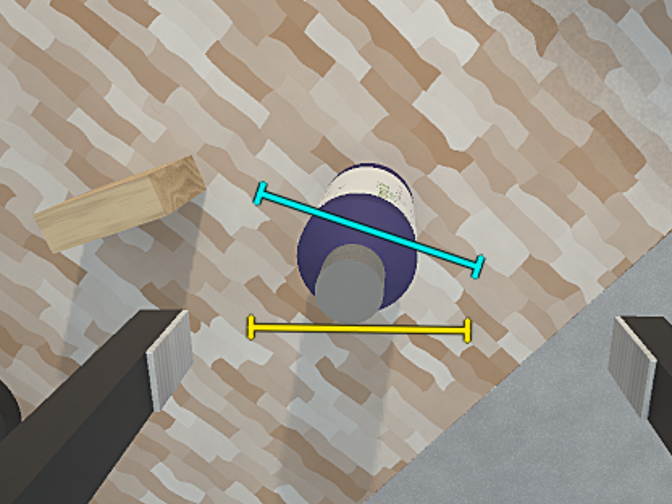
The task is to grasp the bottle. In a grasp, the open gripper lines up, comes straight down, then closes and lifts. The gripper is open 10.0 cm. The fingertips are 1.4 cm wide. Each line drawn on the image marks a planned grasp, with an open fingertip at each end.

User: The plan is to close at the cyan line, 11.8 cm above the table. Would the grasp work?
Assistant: No.
